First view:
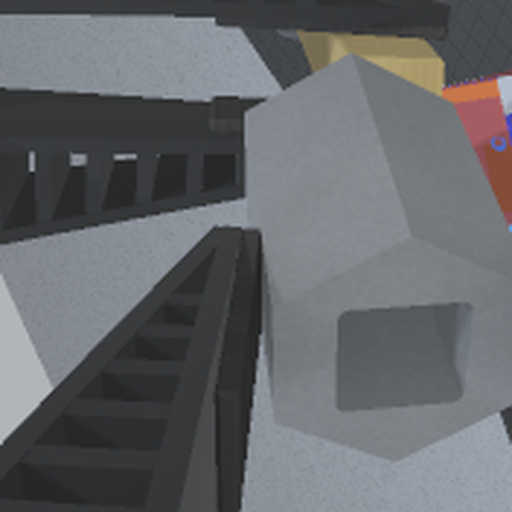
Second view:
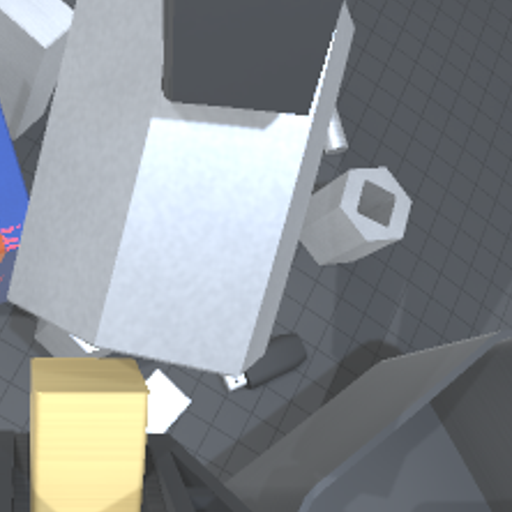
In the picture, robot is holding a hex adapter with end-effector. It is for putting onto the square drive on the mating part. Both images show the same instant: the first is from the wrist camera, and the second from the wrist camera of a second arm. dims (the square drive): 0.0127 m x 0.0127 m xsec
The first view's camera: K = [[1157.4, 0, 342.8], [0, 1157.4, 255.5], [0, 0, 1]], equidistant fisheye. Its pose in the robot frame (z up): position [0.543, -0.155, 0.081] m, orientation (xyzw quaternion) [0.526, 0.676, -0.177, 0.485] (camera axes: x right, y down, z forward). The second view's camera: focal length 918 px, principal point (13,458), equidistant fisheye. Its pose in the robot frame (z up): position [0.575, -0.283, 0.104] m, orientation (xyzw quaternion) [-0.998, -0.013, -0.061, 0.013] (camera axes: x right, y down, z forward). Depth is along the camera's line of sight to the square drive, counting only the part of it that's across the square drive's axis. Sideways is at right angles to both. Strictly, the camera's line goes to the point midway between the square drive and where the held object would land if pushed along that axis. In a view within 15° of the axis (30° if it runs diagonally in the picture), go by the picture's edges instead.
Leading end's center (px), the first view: (347,157)
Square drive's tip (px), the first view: (393,105)
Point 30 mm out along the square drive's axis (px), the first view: (441,186)
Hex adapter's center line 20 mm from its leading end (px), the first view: (373,252)
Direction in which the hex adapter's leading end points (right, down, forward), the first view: [-0.14, -0.59, 0.80]
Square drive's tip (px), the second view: (87,374)
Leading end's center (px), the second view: (140,328)
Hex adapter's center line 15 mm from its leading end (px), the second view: (176,193)
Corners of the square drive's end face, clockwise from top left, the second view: (30,357), (134,358), (150,393), (35,392)
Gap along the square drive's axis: 7.5 mm
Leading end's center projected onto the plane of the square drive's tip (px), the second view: (136,394)
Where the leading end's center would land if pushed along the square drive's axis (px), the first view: (340,139)

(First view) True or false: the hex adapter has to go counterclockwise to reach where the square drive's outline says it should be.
False.

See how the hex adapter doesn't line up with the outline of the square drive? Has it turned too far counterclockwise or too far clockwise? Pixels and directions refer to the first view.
counterclockwise

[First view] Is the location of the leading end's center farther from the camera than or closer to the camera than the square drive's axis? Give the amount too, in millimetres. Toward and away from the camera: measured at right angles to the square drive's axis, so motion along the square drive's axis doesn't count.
1.0 mm farther

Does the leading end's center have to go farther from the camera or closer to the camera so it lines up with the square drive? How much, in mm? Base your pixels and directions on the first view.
1.0 mm closer

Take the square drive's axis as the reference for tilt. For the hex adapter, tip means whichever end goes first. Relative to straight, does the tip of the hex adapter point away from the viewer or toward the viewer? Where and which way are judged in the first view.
toward

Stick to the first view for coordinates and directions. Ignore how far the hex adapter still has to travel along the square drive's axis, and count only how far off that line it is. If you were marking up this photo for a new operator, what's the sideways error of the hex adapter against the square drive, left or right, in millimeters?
Left, 8.1 mm

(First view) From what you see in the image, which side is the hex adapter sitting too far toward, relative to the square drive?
The left

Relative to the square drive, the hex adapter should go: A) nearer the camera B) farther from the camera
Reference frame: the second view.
B

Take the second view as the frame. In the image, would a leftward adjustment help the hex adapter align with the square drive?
Yes

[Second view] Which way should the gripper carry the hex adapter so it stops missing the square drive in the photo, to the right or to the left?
It should carry it to the left.
